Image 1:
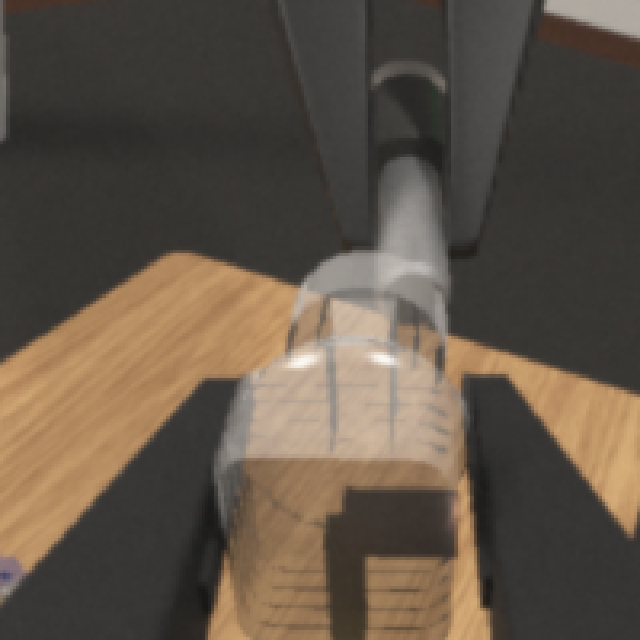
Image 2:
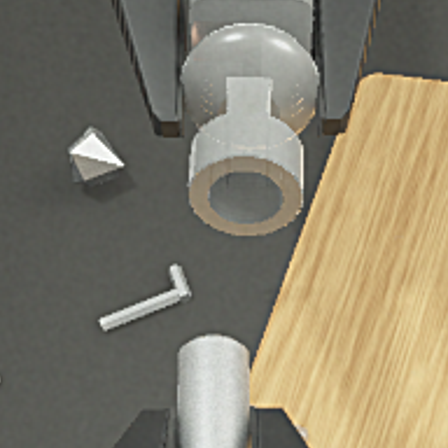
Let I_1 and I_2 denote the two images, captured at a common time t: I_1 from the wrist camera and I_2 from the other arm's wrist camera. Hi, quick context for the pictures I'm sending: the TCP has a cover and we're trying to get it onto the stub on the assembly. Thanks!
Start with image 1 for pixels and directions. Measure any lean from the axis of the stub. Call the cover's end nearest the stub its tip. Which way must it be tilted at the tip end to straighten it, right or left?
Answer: left

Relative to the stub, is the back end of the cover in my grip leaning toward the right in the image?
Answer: No

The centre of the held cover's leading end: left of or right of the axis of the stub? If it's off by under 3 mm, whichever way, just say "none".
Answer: Left

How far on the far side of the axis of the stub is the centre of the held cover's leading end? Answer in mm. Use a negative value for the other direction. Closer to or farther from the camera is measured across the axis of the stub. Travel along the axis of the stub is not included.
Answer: -11.2

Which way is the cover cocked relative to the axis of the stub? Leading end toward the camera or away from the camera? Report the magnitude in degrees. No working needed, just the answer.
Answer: 0.6 degrees away

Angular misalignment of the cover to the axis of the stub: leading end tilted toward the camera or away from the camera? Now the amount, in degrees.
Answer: 0.6 degrees away
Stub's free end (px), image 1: (412, 299)
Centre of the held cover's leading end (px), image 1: (370, 317)
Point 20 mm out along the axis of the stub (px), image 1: (415, 373)
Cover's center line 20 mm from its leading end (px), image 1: (359, 408)
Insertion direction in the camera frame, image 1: [-0.04, -0.59, 0.81]
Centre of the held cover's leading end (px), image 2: (245, 198)
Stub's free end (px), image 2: (213, 349)
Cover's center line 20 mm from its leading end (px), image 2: (249, 113)
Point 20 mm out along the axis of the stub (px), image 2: (214, 256)
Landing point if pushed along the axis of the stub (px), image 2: (248, 311)
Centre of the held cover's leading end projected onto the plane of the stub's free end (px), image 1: (373, 235)

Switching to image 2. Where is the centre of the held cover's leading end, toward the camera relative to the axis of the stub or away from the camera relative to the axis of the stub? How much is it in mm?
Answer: 11.4 mm toward

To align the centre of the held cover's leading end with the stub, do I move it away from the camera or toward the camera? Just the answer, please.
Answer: Away
